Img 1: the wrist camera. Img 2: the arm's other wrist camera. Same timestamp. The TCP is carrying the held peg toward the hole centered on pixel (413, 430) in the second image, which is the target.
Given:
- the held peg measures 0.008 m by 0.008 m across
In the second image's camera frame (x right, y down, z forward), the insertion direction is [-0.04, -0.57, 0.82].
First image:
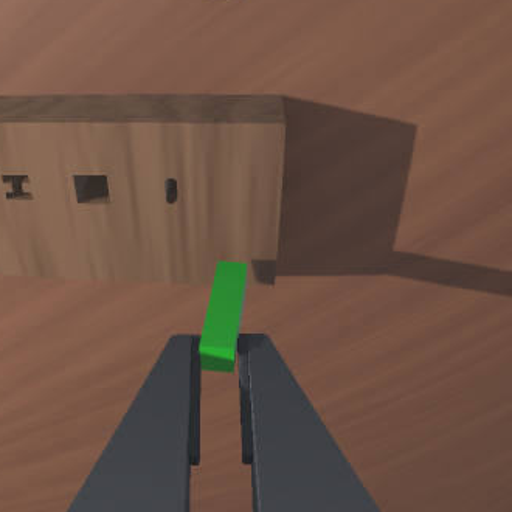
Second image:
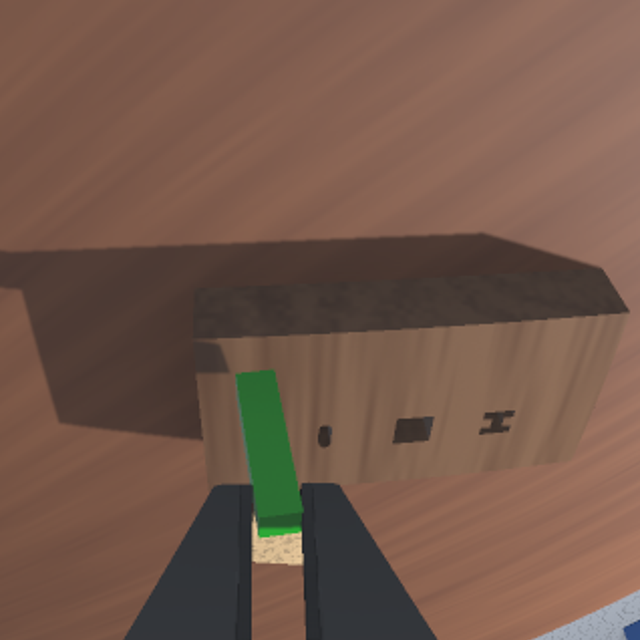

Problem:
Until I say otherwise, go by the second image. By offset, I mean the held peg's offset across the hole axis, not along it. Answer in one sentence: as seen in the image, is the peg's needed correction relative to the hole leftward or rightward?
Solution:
Its needed correction is rightward.
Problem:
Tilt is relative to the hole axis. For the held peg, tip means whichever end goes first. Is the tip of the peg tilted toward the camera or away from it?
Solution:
toward
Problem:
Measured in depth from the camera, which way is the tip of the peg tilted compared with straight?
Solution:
Toward the camera
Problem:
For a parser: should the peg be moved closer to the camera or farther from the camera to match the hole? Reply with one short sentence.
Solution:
It should be moved farther from the camera.
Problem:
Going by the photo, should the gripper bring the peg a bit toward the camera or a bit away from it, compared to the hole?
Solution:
A bit away from the camera, 30.1 mm.
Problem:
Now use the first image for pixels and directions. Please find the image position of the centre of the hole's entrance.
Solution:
(91, 189)
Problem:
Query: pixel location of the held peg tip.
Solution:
(232, 273)
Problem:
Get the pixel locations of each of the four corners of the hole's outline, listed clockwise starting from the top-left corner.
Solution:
(72, 174), (106, 175), (110, 204), (77, 203)
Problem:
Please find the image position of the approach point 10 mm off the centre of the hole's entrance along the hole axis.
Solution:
(83, 211)
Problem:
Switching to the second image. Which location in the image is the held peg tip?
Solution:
(255, 383)
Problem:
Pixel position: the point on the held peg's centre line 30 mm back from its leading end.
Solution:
(277, 508)
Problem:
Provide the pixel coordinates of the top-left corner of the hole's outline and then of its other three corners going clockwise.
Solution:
(396, 419), (434, 416), (428, 440), (392, 443)
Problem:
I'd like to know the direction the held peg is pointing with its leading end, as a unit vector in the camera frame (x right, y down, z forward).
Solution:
[-0.13, -0.64, 0.76]
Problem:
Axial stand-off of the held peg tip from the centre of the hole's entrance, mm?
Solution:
4.7 mm
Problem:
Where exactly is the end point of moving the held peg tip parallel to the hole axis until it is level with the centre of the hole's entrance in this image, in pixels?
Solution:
(254, 367)
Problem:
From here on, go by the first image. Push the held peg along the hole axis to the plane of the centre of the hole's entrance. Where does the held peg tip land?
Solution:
(232, 262)
